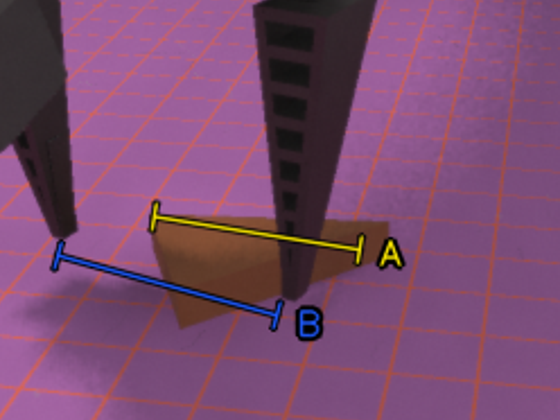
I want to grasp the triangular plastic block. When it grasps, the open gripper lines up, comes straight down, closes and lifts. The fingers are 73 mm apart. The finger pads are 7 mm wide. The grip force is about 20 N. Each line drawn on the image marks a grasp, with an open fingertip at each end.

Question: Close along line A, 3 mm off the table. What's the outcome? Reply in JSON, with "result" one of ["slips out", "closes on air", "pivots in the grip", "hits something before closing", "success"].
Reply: {"result": "hits something before closing"}
